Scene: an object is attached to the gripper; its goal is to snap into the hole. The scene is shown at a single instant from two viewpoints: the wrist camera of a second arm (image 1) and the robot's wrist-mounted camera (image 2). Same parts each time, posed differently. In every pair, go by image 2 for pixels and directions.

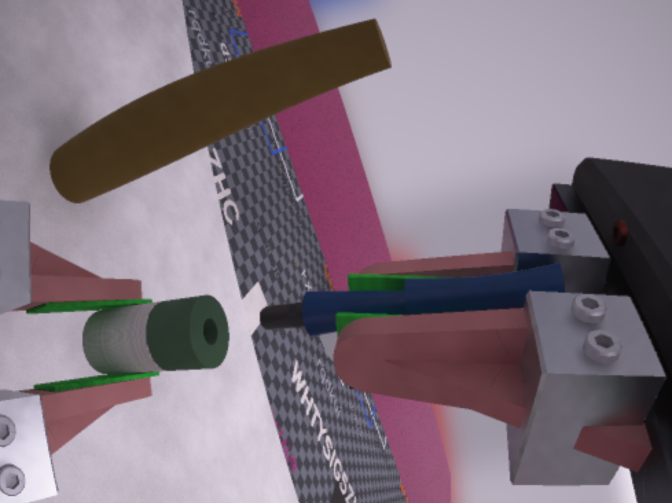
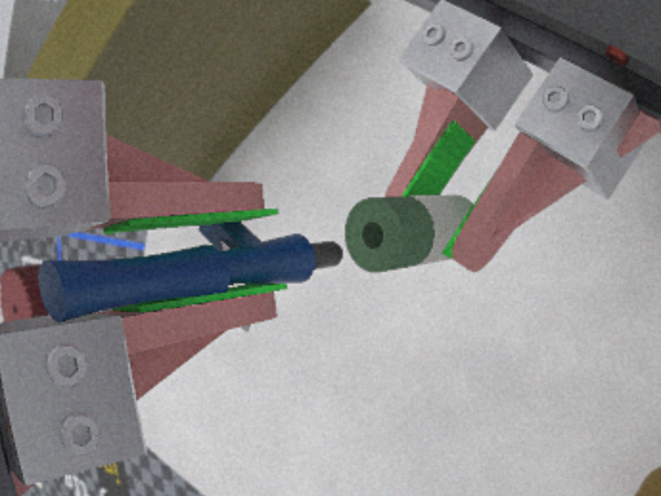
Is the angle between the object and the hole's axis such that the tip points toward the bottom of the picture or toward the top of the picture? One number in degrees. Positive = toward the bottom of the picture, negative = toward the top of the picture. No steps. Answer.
0
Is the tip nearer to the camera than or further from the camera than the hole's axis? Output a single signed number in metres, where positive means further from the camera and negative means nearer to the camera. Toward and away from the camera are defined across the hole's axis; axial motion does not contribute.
0.0000
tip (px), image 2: [335, 253]
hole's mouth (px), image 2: [372, 235]

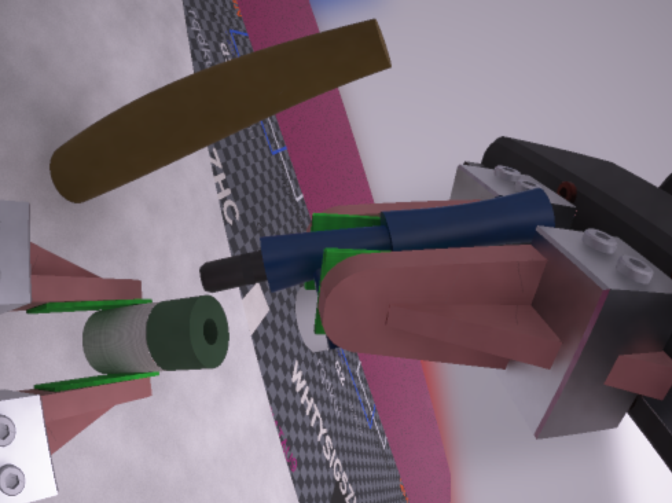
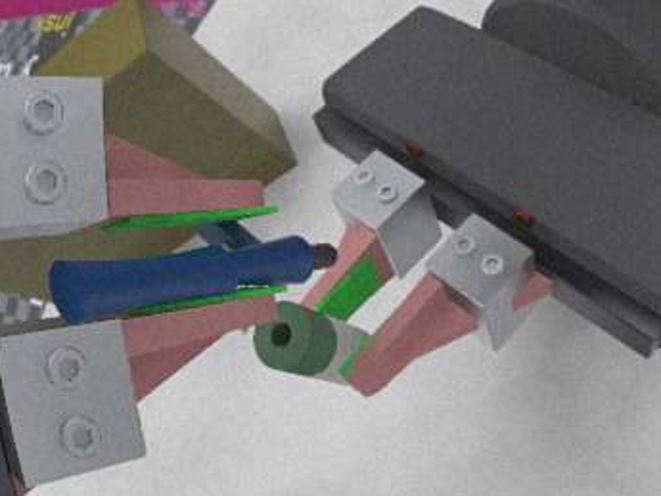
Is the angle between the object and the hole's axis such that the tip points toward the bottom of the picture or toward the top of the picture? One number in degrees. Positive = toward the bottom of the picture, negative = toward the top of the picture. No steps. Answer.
-22
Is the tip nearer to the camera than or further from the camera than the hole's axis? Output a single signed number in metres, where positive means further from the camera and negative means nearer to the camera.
-0.0127
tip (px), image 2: [329, 255]
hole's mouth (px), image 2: [280, 335]

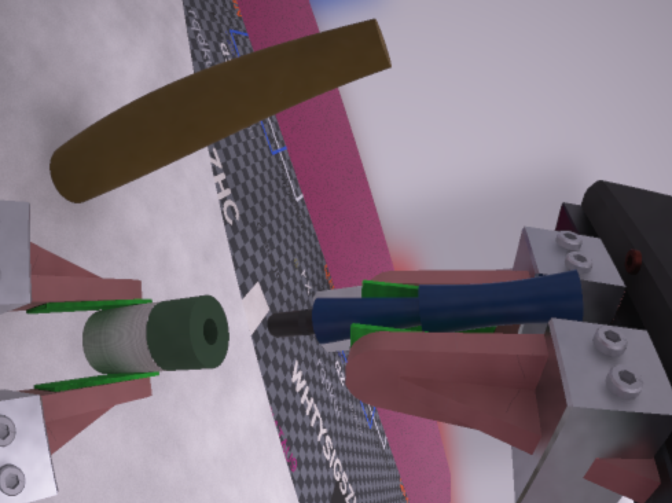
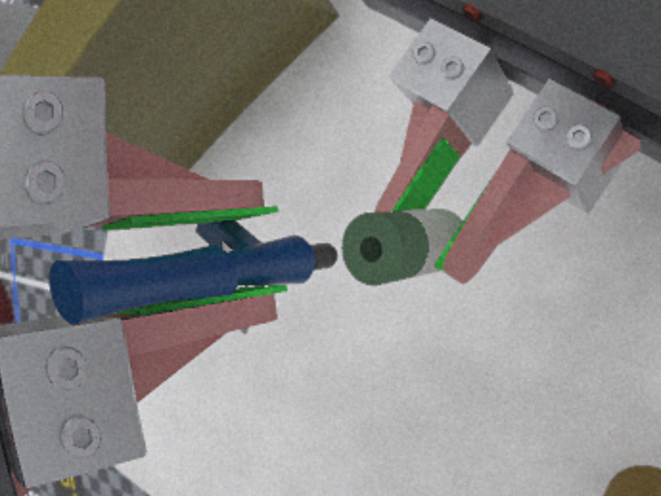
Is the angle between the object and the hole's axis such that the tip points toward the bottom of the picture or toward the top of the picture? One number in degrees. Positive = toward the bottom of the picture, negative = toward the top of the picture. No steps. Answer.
0
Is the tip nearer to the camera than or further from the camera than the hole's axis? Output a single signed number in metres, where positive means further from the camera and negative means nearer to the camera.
0.0000
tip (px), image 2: [329, 255]
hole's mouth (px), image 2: [370, 249]

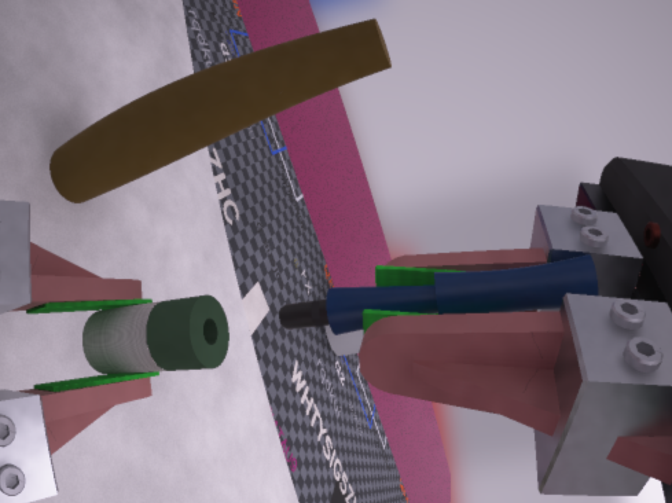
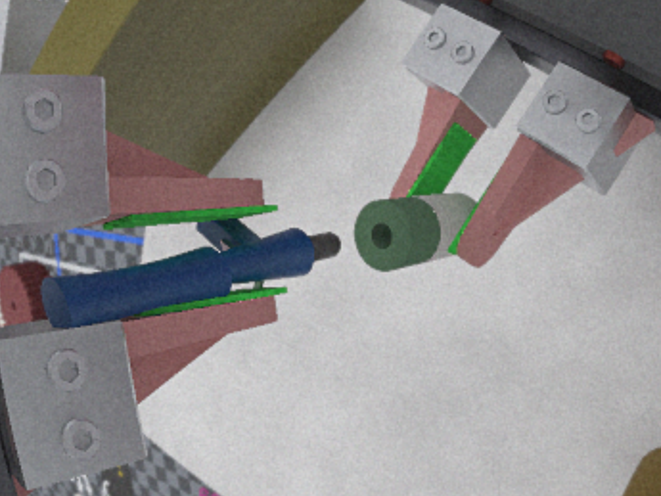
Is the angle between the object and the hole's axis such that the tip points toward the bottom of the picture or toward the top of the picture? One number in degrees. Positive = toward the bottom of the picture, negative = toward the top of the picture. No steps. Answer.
-2
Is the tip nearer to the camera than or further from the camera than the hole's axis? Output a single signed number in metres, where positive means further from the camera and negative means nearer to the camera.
-0.0016
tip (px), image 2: [333, 243]
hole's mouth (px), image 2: [381, 235]
